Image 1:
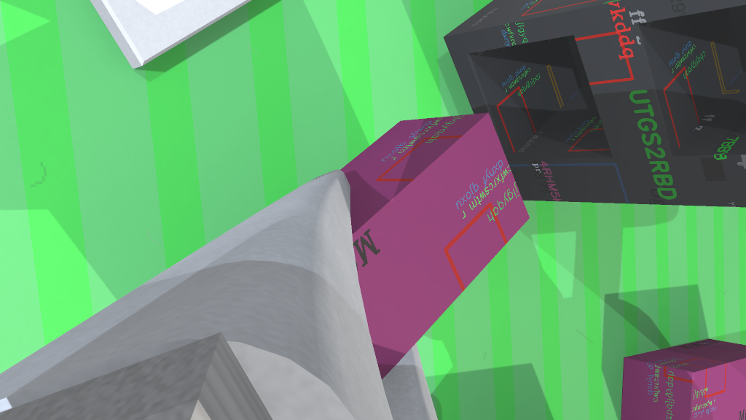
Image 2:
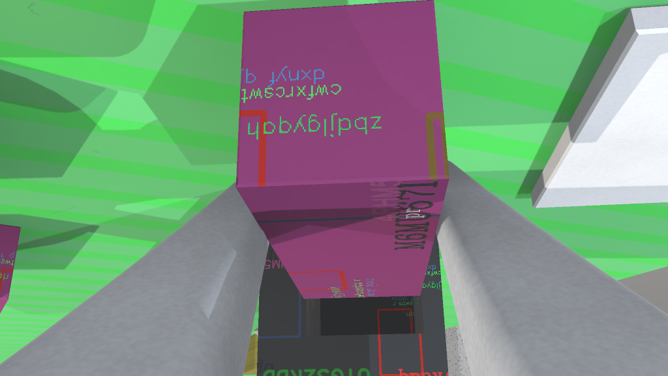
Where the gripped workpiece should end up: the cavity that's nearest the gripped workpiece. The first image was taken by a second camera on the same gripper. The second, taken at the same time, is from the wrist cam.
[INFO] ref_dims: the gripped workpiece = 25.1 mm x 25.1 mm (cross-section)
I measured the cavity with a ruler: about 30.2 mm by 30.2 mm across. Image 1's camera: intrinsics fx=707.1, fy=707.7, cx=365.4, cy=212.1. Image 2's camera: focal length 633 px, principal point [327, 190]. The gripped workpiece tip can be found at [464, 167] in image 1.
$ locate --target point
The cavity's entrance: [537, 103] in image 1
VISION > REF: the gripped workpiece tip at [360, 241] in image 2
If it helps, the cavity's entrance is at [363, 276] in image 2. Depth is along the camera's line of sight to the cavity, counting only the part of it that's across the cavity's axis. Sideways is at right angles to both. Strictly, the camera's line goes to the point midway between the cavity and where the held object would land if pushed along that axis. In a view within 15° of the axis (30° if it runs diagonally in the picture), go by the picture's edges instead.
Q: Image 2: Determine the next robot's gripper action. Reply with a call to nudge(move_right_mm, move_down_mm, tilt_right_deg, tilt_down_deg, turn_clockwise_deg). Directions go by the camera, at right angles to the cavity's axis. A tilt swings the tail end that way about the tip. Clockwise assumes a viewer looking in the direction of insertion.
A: nudge(-0.1, 1.3, 0, 0, 0)
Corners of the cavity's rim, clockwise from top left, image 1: [466, 53], [573, 35], [612, 157], [507, 159]
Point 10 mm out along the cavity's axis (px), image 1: [514, 125]
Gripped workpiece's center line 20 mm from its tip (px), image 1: [407, 219]
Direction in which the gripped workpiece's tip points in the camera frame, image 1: [0.64, -0.57, 0.52]
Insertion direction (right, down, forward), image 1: [0.65, -0.56, 0.52]
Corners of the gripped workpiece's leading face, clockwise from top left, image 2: [304, 191], [413, 187], [420, 296], [304, 299]
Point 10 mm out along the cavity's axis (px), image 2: [362, 267]
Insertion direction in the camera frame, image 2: [0.08, 0.36, 0.93]
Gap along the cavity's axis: 28.2 mm
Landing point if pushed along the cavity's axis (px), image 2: [363, 272]
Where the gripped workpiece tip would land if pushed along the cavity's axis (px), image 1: [532, 103]
